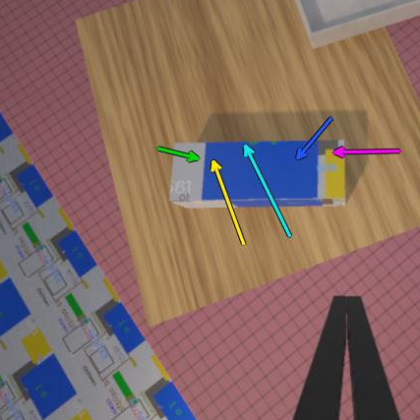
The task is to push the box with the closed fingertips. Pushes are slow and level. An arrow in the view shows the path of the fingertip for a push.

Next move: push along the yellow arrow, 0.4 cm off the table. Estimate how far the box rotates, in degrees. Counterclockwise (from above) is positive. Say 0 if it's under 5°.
-32

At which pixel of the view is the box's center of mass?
(262, 175)

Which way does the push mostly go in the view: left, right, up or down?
up

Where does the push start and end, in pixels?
From (243, 243) to (213, 161)
